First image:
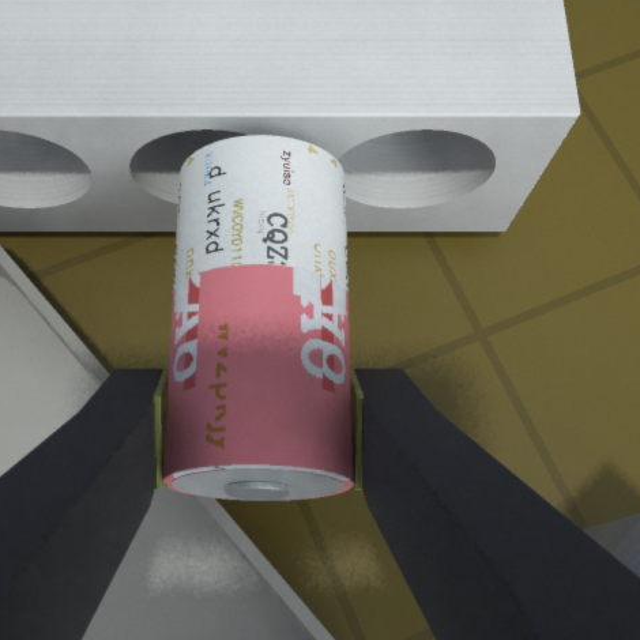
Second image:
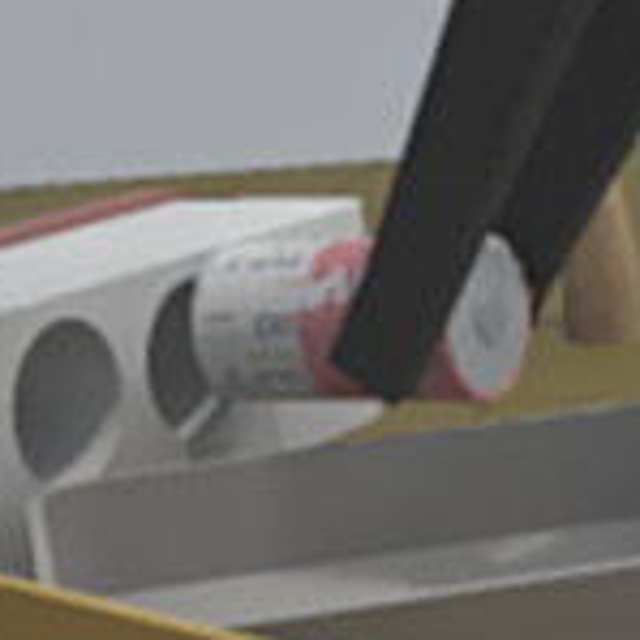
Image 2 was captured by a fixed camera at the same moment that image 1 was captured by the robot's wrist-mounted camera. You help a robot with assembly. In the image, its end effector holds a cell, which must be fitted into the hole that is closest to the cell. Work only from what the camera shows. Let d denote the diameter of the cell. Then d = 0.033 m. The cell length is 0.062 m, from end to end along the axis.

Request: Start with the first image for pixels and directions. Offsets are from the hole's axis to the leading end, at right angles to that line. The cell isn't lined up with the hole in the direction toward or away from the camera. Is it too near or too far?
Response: Too near
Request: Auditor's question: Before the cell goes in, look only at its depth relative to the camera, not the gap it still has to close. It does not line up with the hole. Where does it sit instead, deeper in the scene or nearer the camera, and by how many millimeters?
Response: Nearer the camera, 6 mm
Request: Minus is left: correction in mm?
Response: -10 mm
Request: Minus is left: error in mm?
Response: 10 mm
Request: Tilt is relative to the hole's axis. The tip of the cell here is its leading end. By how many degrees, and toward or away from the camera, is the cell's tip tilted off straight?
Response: 2 degrees, away from the camera.
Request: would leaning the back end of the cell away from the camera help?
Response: yes
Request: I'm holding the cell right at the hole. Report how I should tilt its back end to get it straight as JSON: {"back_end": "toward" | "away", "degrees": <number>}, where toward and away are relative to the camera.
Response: {"back_end": "away", "degrees": 2}
